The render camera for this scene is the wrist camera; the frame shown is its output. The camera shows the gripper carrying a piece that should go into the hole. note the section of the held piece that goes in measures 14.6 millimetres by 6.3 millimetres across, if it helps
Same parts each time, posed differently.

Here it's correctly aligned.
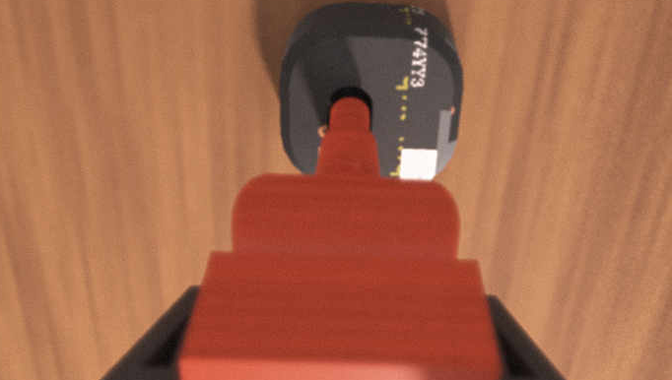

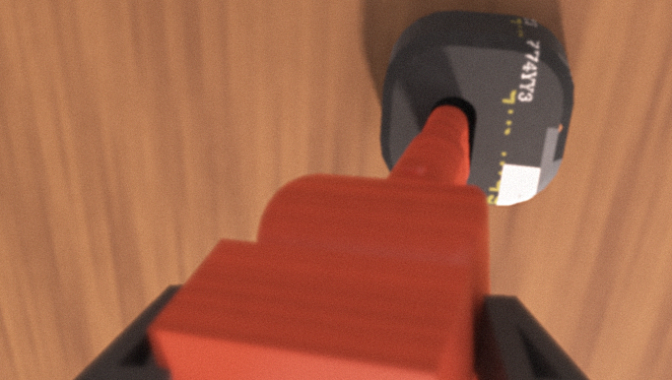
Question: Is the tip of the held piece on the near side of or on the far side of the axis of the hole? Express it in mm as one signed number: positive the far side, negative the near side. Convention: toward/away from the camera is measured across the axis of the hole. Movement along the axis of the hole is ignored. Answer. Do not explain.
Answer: 0.4
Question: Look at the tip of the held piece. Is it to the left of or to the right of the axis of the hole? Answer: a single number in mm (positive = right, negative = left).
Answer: 0.0
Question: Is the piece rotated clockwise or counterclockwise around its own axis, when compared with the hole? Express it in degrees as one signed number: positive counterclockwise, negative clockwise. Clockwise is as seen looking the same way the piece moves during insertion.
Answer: 8
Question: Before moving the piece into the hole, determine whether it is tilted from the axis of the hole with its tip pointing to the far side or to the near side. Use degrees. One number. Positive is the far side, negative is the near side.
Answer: 0
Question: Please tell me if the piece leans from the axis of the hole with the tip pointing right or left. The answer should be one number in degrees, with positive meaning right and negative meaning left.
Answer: 10
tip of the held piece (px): (450, 144)

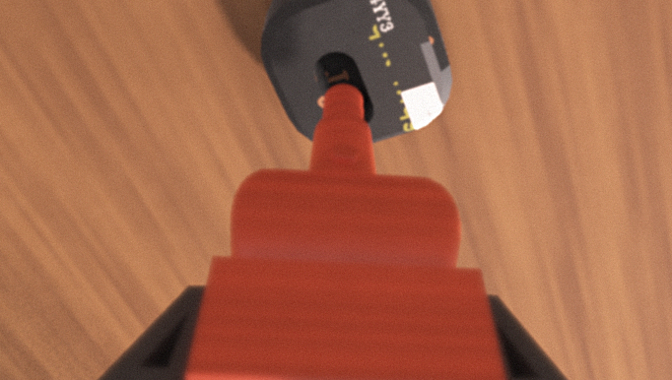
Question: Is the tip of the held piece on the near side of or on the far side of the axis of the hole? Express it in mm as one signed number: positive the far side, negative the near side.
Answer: 0.4
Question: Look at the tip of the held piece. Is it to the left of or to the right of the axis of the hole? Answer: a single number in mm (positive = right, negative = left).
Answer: -0.5
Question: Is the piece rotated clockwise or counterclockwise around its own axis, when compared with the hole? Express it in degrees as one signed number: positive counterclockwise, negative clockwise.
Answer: -24
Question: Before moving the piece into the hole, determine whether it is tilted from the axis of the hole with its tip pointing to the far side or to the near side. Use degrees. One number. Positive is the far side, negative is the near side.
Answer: 0
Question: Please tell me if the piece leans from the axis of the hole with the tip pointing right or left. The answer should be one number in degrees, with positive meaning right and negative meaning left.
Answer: 0
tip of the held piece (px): (341, 121)

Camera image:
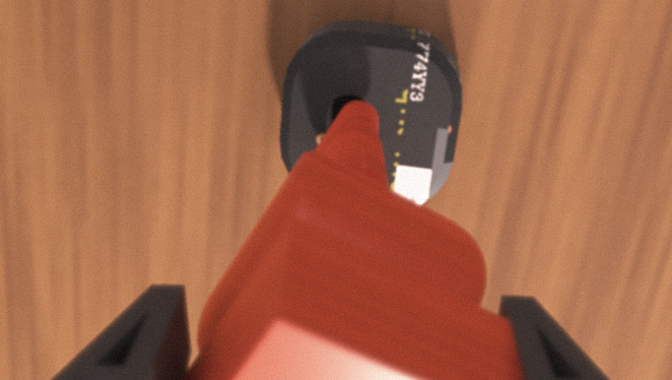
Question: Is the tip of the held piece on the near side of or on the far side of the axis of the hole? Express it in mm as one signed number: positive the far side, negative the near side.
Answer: -1.8
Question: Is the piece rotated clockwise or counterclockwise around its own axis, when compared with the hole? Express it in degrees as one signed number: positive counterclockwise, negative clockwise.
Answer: -25
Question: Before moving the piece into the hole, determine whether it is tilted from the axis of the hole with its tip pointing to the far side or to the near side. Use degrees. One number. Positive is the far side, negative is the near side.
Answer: -8
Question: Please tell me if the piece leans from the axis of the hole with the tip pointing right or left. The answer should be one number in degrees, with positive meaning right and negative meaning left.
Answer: -7
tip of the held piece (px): (345, 134)

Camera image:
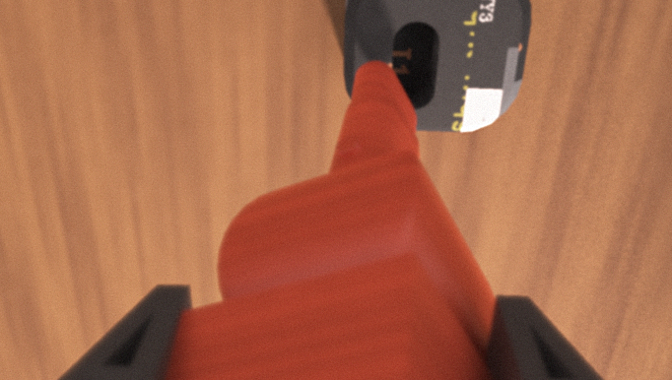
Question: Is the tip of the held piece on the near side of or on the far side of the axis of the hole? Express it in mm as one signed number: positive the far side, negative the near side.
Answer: 1.6
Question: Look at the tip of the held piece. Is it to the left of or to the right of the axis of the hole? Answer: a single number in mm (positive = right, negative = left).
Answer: -5.0
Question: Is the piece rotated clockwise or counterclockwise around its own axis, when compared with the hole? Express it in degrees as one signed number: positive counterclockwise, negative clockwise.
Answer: 28
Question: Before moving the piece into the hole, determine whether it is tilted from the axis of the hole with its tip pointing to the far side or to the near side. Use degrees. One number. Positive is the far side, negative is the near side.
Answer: -9
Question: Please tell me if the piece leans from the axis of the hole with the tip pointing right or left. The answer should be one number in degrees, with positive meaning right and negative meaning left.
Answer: 6
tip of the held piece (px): (386, 95)

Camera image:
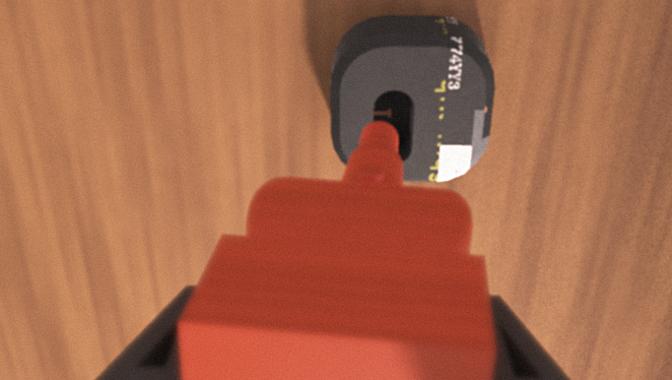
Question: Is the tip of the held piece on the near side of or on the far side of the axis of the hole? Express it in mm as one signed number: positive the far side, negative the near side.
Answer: -2.7
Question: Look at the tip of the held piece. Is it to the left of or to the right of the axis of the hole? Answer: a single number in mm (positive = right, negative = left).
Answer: -3.0
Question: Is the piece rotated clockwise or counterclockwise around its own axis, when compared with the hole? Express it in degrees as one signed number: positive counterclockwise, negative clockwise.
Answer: -2
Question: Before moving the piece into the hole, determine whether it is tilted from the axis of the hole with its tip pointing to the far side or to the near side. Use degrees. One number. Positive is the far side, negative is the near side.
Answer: 6
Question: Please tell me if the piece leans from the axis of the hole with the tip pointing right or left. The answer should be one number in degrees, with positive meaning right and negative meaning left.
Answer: 4
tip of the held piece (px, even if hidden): (378, 159)

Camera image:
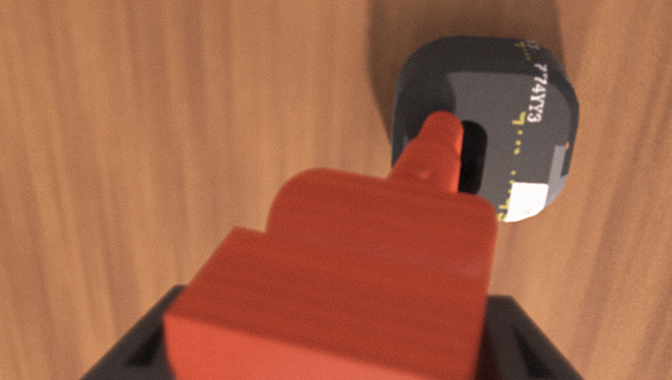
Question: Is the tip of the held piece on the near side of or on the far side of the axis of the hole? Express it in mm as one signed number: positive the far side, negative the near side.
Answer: -3.9
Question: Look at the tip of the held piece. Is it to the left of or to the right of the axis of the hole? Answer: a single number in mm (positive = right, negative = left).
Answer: -3.0
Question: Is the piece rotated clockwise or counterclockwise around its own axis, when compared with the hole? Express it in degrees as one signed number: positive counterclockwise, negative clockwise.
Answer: 0
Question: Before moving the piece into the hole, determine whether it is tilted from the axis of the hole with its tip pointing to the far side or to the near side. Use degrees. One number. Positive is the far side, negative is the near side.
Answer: 4
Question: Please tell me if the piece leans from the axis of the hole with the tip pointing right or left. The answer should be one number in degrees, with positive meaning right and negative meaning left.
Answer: 14
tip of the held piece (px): (441, 149)

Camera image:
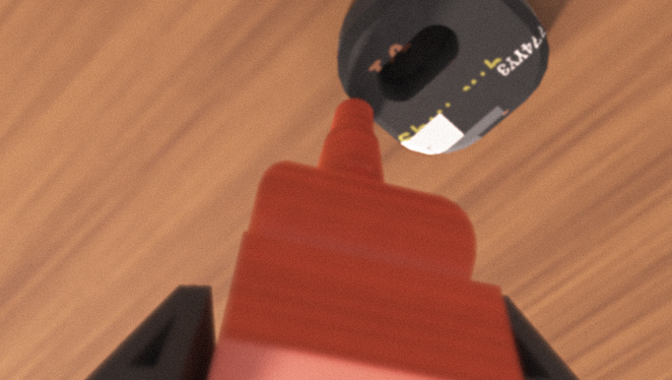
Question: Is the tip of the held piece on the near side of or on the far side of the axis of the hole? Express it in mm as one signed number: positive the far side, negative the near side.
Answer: 10.8
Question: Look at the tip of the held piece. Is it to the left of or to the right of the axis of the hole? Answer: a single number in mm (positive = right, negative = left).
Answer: -12.0
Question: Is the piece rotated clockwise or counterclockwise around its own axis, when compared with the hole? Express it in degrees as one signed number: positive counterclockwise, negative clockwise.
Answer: 29
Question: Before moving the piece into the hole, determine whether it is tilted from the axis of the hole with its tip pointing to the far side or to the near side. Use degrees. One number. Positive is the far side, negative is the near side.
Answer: 0
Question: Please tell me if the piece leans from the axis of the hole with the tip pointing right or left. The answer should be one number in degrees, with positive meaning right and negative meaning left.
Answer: 0
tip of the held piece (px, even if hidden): (347, 134)
